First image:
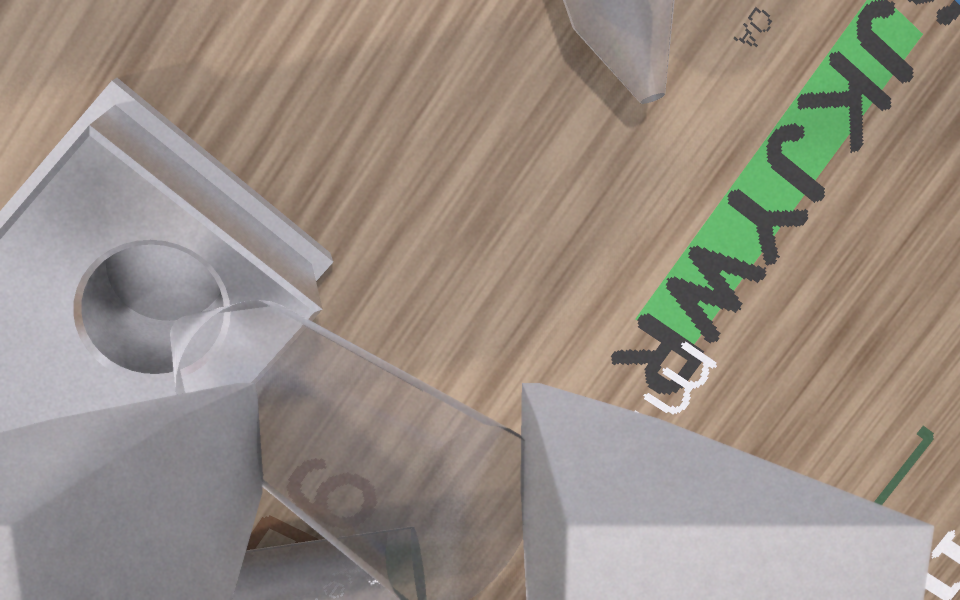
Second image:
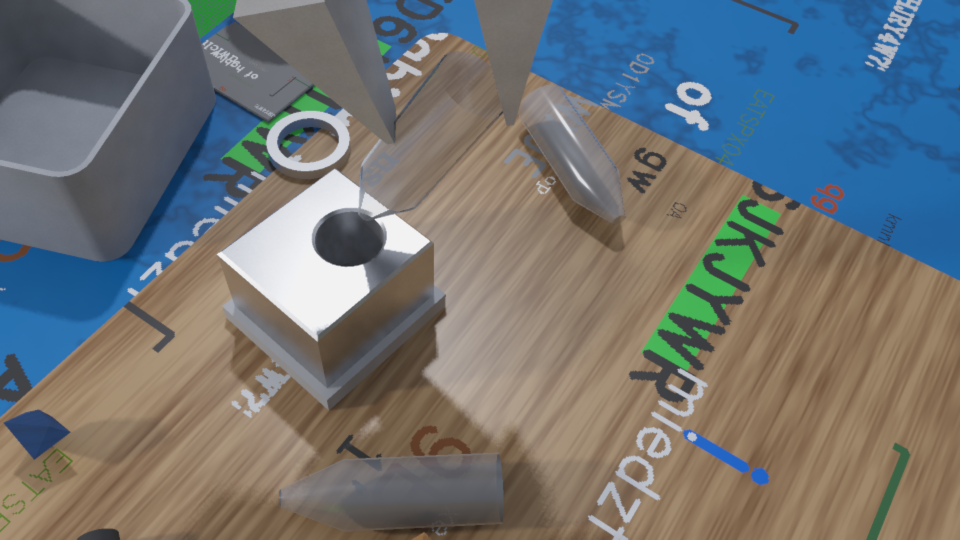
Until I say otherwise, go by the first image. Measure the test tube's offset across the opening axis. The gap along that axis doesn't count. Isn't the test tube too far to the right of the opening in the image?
Yes
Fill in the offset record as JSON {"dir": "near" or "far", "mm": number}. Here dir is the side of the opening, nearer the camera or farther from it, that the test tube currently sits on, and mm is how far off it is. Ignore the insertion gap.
{"dir": "near", "mm": 2}
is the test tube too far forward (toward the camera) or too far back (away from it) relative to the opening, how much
too far forward, 2 mm
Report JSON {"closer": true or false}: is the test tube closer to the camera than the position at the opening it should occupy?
{"closer": true}
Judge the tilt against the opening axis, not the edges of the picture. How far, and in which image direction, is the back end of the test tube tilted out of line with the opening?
28° to the right
